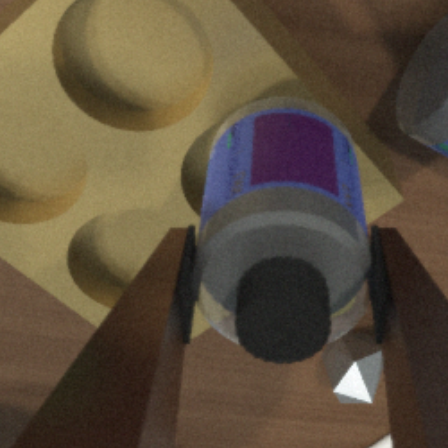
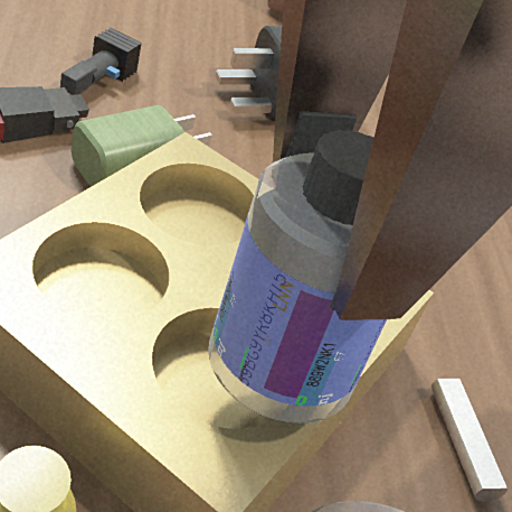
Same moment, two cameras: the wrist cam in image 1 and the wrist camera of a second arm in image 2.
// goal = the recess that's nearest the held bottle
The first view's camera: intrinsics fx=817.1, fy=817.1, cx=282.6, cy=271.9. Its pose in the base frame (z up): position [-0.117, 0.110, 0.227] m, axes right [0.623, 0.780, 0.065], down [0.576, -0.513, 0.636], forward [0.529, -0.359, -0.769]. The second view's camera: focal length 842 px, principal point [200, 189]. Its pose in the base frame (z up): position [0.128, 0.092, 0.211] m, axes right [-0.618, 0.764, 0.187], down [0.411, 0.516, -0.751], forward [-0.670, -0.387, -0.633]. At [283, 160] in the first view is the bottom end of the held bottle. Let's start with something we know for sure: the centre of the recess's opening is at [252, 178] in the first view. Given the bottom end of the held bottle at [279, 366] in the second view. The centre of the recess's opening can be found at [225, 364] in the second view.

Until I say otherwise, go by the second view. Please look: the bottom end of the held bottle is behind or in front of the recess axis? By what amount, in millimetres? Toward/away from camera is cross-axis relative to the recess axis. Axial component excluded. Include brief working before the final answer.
The second view: leading end at [279, 366], recess at [225, 364]
The first view: leading end at [283, 160], recess at [252, 178]
Let g be the gap along the axis, d the offset away from the second view's camera, and s the offset to the right in the second view
s ≈ 14.0 mm
In the second view it looks 4.2 mm out along the axis: 0.64 g + 0.77 d - 0.04 s = 4.2
In the first view it looks -4.3 mm out along the axis: 0.55 g - 0.45 d - 0.71 s = -4.3
Solving: g = 9.1 mm, d = -1.4 mm
Final answer: in front, 1.4 mm
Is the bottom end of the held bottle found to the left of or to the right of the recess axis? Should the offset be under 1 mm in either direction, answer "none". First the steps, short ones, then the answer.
Leading end at [279, 366], recess at [225, 364]
Gap along the axis ≈ 9.0 mm
Pushed straight in, it lands at [271, 386]
Its miss has a component of 51.4 px to the right
Scale that way ≈ 3.67 px/mm
Offset = 51.4 / 3.67 = 14.0 mm
Final answer: right
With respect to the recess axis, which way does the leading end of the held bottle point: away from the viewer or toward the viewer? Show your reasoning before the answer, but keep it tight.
If it were straight, the held bottle would be seen about 41° from end-on
It's seen about 45° from end-on
Its tail end leans 45 - 41 = 4° away from the viewer, so its leading end points toward the viewer
Final answer: toward
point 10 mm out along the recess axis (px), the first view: [253, 198]
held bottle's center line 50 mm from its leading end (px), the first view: [283, 273]
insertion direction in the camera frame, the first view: [-0.06, -0.64, 0.77]
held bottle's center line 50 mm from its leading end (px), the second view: [335, 221]
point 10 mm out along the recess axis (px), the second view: [232, 341]
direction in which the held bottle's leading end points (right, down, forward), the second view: [-0.21, 0.79, 0.57]
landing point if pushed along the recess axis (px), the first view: [281, 143]
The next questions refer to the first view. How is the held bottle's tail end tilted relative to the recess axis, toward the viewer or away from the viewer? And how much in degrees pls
toward, 2°
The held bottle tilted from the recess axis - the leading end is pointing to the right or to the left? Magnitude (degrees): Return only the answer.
right, 4°
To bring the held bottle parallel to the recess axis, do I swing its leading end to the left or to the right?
left
